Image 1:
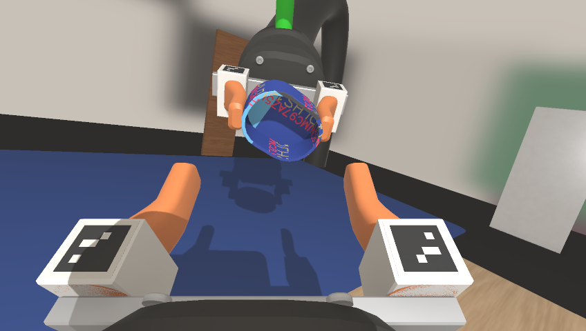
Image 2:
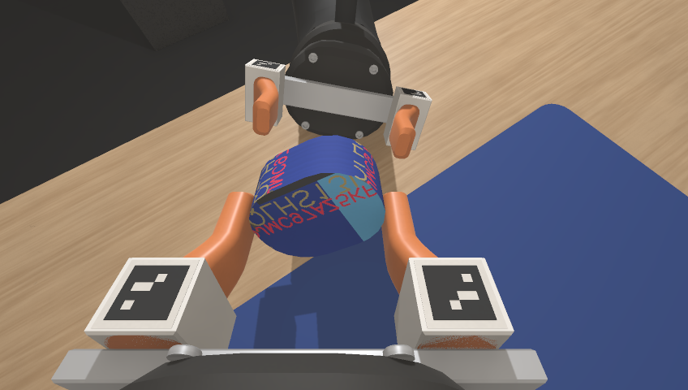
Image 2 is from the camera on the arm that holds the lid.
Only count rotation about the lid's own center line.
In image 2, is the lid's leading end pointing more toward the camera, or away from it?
Away
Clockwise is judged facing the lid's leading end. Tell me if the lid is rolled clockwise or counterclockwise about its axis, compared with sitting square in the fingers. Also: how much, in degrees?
Clockwise, 27°
